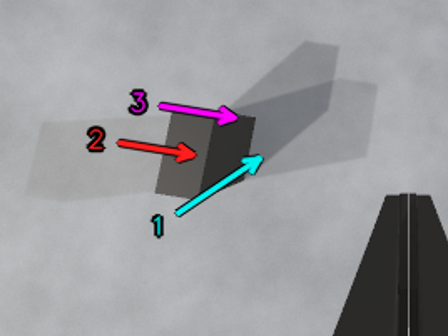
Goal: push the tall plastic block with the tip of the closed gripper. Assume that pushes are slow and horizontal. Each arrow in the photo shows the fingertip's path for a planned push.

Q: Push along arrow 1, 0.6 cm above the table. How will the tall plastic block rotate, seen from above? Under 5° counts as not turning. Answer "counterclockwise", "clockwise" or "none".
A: counterclockwise

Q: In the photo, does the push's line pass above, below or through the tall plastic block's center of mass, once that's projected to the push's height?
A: Below it

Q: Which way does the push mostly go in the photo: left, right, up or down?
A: right

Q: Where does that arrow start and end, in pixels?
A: From (178, 213) to (259, 158)
